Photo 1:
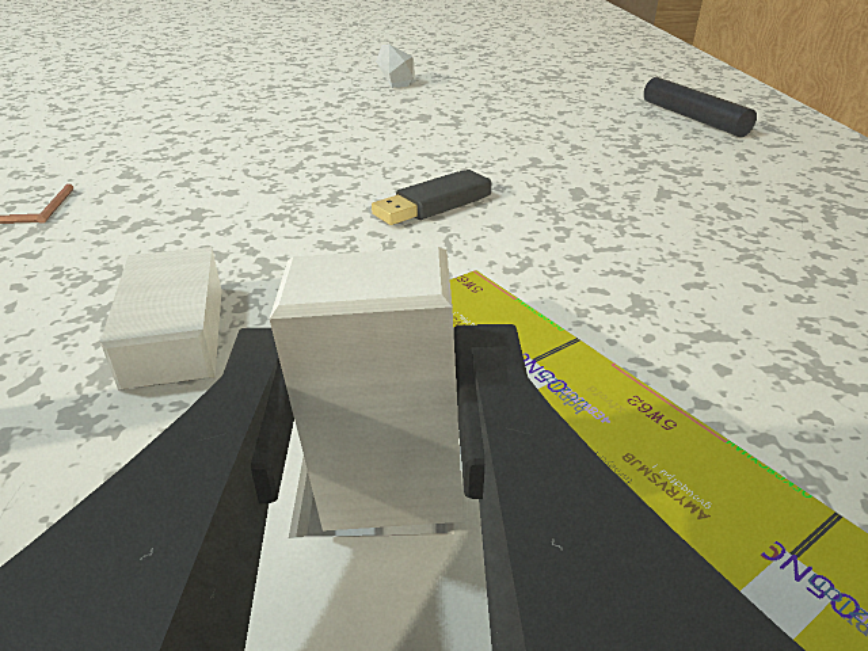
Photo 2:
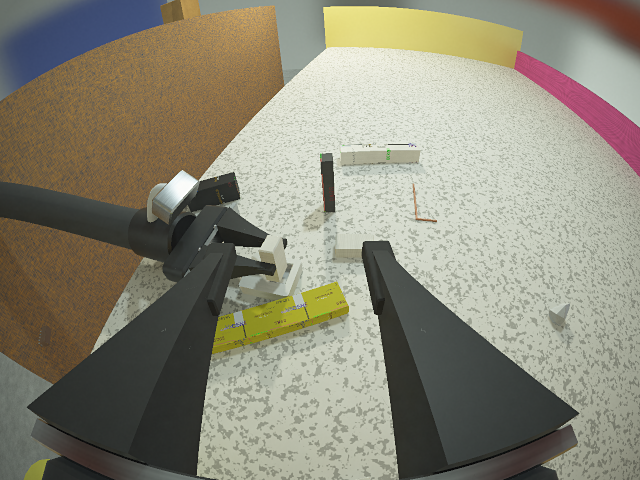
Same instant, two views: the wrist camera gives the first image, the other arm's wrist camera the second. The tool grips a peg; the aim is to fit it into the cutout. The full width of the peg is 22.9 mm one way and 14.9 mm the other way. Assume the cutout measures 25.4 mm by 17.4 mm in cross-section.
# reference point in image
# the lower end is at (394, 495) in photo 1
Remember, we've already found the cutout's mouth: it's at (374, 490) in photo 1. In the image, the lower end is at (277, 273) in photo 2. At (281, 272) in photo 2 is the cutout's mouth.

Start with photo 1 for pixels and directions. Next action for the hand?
Tilt the peg's top 4 degrees to the right, pivoting on its lower end. Move the peg 3 mm to the left and 3 mm further from the camera. Then guide it straight in.
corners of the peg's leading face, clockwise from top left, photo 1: (338, 471), (451, 464), (455, 521), (331, 528)
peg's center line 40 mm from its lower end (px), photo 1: (366, 300)
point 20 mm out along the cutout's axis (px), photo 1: (367, 406)
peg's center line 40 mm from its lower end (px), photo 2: (270, 246)
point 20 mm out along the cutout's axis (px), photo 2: (277, 260)
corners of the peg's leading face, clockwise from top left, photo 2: (275, 265), (286, 267), (279, 282), (268, 279)
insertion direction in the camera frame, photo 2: [0.06, 0.68, 0.73]
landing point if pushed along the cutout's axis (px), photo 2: (277, 274)
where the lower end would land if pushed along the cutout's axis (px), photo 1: (394, 501)
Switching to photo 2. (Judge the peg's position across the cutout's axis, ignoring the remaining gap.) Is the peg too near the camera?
Yes
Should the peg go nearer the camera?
No
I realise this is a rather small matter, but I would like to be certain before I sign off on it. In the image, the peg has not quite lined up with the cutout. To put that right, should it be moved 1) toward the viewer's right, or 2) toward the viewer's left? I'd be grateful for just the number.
1
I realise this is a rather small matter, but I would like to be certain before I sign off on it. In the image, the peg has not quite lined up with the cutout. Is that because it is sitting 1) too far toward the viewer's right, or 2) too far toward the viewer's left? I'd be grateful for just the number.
2
